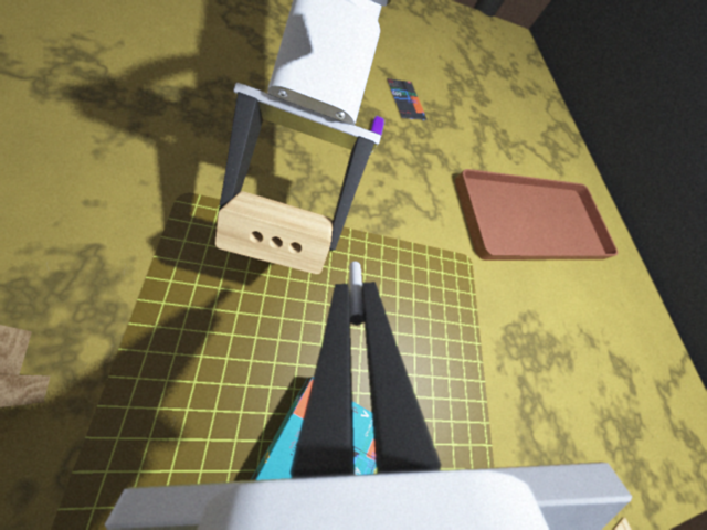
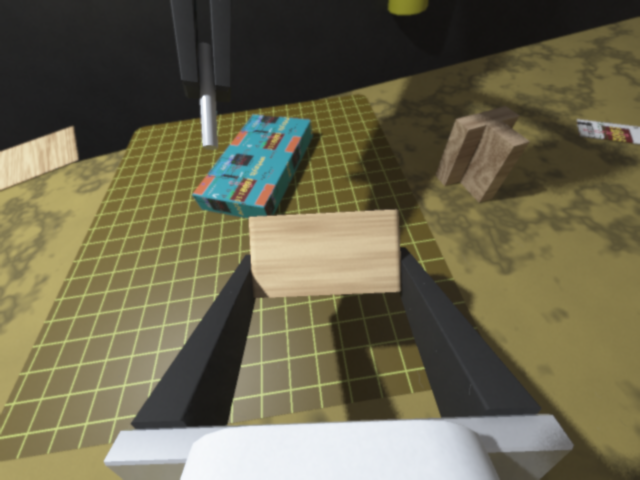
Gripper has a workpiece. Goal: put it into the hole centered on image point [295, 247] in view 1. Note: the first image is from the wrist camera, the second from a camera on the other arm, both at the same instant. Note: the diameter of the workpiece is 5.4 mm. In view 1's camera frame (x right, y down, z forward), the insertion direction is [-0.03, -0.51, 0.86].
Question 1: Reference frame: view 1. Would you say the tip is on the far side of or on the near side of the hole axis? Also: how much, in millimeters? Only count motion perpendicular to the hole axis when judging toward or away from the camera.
Near side, 9.1 mm

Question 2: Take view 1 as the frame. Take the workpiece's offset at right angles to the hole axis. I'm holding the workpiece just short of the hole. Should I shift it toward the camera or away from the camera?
I should shift it away from the camera.

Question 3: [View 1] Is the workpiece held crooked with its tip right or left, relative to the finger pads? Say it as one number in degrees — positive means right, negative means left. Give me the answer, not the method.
0
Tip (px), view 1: [354, 266]
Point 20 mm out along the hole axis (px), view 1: [289, 265]
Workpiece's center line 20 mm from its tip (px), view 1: [355, 291]
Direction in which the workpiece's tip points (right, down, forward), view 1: [-0.02, -0.51, 0.86]
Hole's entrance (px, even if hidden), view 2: [295, 216]
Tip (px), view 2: [210, 147]
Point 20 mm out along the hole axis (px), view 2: [292, 171]
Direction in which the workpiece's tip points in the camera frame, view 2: [0.04, 1.00, 0.02]
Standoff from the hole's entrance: 27.4 mm
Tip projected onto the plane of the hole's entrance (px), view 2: [214, 218]
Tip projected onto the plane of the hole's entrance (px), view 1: [353, 241]
